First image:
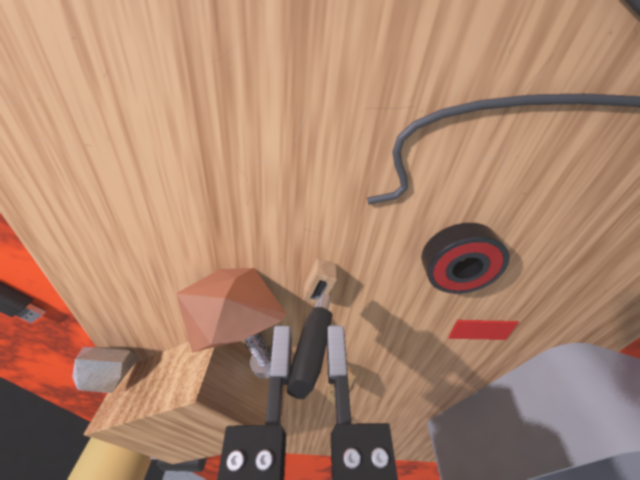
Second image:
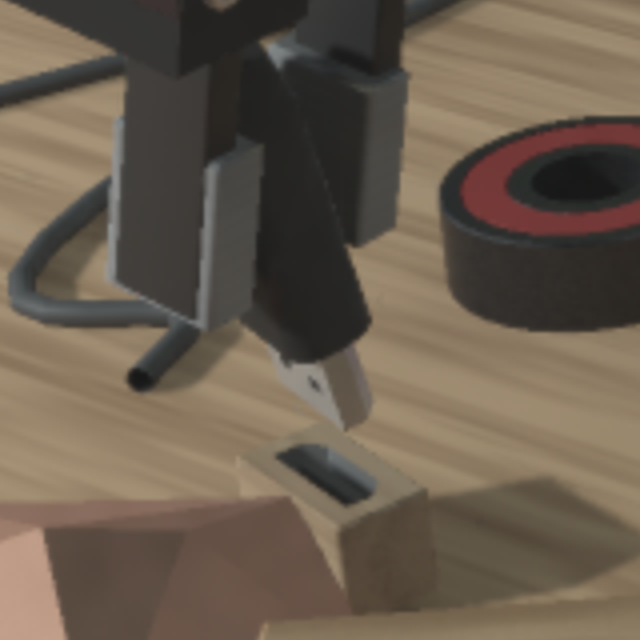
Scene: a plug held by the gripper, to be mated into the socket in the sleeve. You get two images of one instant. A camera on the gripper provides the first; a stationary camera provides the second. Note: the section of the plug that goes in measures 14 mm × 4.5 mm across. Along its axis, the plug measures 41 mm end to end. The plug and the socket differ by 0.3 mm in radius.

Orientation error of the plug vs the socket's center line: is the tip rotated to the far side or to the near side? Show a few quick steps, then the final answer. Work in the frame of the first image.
Tip at (322, 303)
30 mm back along its center line: (307, 361)
If it were straight, that would be at (321, 365)
The difference has a component of 2.9 px to the near side
At about 1.35 px/mm, that's 2.9 / 1.35 = 2.1 mm
Its tail end leans asin(2.1 / 30) = 4° that way, so its tip points to the far side
=> far side
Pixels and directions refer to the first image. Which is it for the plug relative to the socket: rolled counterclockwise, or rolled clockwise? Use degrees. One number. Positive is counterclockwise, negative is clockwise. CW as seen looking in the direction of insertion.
-3
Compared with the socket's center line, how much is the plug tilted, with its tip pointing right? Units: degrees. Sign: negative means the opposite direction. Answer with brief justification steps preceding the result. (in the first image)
Tip at (322, 303)
30 mm back along its center line: (307, 361)
If it were straight, that would be at (321, 365)
The difference has a component of 13.9 px left
At about 2.62 px/mm, that's 13.9 / 2.62 = 5.3 mm
Its tail end leans asin(5.3 / 30) = 10° that way, so its tip points right
=> 10
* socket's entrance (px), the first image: (319, 290)
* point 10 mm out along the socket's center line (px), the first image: (318, 307)
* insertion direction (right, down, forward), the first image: [0.02, -0.62, 0.79]
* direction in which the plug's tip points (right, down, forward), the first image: [0.20, -0.54, 0.82]
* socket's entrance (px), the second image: (330, 471)
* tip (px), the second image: (332, 396)
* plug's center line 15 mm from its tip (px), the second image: (289, 274)
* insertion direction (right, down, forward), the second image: [0.04, 0.94, 0.33]
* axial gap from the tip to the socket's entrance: 7.8 mm
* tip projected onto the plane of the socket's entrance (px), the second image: (340, 464)
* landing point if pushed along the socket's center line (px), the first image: (322, 290)
